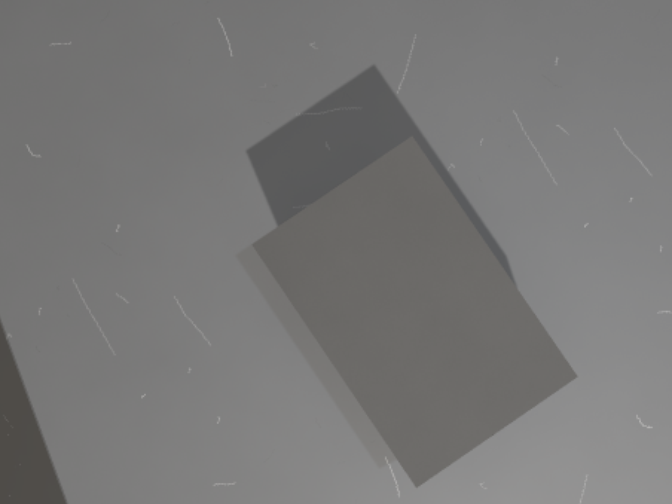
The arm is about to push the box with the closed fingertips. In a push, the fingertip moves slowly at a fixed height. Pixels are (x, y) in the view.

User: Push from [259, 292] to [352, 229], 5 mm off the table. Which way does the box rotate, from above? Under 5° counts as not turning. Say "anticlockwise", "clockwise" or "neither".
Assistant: clockwise
